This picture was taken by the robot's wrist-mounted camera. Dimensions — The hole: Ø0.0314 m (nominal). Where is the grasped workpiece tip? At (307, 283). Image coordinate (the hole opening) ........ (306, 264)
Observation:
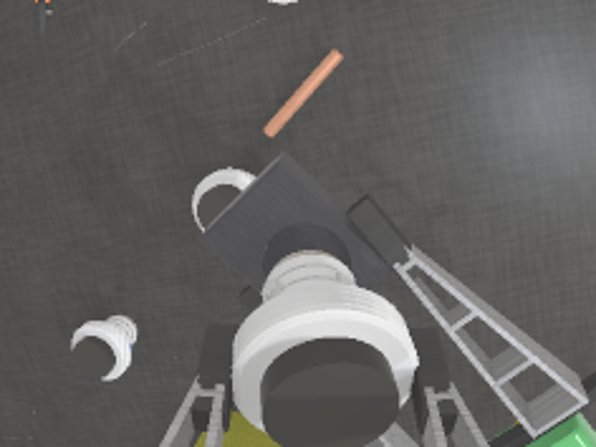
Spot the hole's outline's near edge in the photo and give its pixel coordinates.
(315, 224)
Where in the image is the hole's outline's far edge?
(297, 302)
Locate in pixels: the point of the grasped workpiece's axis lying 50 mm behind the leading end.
(327, 387)
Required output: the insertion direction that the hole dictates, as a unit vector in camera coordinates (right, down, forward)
[0.13, -0.21, 0.97]
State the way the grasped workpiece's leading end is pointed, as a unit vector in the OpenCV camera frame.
[-0.07, -0.35, 0.93]
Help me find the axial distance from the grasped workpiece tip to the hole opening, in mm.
11.3 mm
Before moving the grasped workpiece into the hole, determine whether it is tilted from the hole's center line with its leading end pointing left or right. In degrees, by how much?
left, 13°
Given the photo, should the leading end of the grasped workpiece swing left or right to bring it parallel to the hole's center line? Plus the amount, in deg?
right, 13°
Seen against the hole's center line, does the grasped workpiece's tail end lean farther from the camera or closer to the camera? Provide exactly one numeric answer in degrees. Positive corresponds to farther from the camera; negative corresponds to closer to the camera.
6
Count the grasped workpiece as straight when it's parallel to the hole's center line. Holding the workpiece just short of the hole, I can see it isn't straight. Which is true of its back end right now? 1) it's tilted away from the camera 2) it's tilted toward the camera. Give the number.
1
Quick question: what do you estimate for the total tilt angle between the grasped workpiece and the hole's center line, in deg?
14°
